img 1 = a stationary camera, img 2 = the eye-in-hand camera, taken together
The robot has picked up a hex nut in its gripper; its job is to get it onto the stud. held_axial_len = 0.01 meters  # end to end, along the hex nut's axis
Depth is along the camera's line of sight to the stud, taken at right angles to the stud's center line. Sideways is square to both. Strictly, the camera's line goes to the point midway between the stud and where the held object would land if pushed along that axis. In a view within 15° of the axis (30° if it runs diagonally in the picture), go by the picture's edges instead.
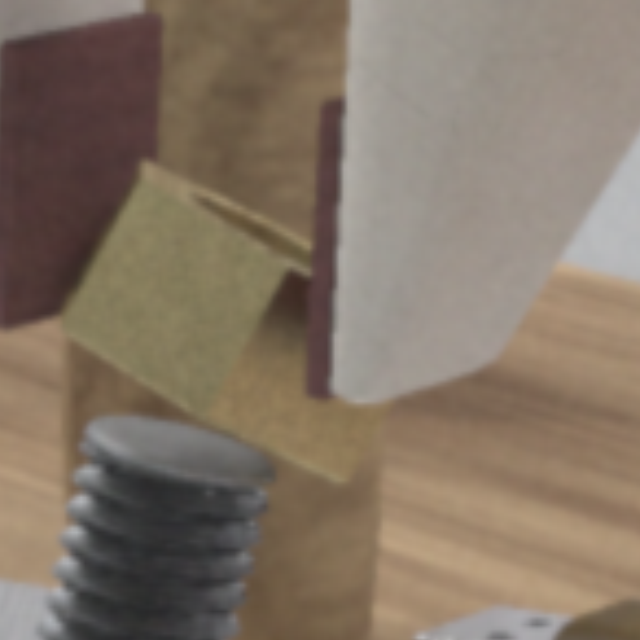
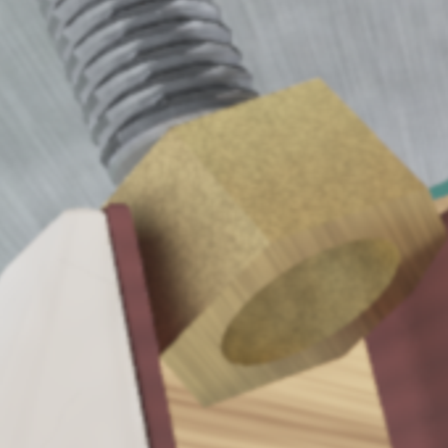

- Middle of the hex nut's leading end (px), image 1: [201, 395]
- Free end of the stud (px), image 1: [182, 444]
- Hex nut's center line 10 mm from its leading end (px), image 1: [282, 248]
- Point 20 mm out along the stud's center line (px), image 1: [261, 120]
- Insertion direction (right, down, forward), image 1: [-0.24, 0.96, 0.14]
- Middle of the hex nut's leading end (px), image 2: [212, 189]
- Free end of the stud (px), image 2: [192, 157]
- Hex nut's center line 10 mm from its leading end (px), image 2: [307, 301]
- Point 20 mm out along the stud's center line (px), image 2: [310, 428]
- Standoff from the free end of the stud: 3.0 mm
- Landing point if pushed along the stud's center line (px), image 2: [196, 152]
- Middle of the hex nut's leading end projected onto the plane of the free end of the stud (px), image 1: [189, 443]
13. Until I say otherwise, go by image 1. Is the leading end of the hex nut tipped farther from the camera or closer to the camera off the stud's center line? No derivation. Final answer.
Closer
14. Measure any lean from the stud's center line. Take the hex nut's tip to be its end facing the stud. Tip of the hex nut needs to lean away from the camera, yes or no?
Yes
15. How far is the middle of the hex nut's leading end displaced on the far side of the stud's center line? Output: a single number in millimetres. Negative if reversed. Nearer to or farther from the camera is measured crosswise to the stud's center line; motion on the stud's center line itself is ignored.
+0.6
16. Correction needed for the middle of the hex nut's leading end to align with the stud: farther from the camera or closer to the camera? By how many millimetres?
Closer, 0.6 mm
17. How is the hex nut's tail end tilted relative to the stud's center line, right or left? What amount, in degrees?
Right, 15°
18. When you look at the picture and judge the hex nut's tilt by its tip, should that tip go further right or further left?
The tip should go further right.
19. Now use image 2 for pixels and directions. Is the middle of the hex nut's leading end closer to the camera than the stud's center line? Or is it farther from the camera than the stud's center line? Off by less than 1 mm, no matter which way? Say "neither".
neither
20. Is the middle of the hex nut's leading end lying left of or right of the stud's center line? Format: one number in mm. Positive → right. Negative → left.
+0.4
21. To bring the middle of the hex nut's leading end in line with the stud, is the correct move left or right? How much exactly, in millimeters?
Left, 0.4 mm
